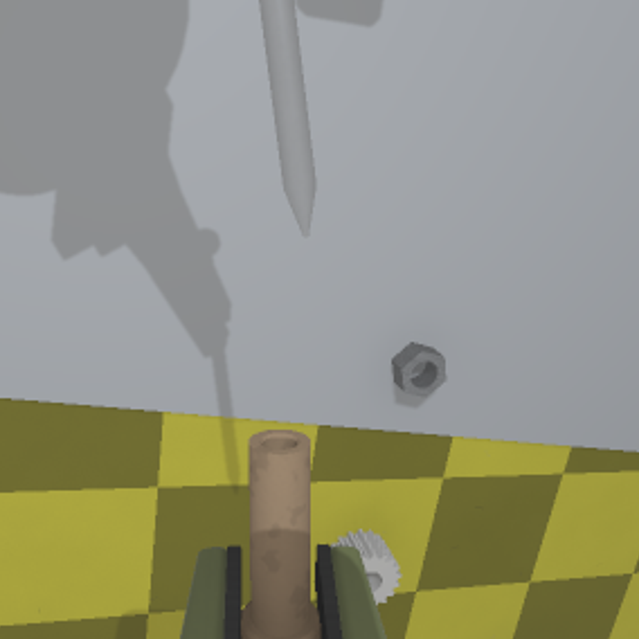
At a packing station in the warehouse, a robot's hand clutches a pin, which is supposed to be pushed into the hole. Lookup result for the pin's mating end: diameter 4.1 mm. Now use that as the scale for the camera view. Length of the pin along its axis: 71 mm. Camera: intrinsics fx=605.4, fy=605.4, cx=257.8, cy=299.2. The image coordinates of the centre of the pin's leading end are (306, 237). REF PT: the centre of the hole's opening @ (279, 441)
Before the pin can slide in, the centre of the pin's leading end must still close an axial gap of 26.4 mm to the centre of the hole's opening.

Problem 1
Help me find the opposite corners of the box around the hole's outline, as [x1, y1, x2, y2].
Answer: [262, 434, 297, 448]
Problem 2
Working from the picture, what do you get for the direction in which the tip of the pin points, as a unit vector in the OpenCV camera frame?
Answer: [0.14, 0.98, 0.17]
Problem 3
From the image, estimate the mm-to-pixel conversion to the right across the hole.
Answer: 7.7
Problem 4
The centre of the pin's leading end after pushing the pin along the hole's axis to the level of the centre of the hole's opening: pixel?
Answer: (305, 435)
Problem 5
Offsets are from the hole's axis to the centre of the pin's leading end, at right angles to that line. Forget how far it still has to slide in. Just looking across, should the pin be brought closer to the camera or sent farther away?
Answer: closer
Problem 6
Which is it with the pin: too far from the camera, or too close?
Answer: Too far from the camera, 1.9 mm.
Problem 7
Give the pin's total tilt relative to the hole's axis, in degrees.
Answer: 7
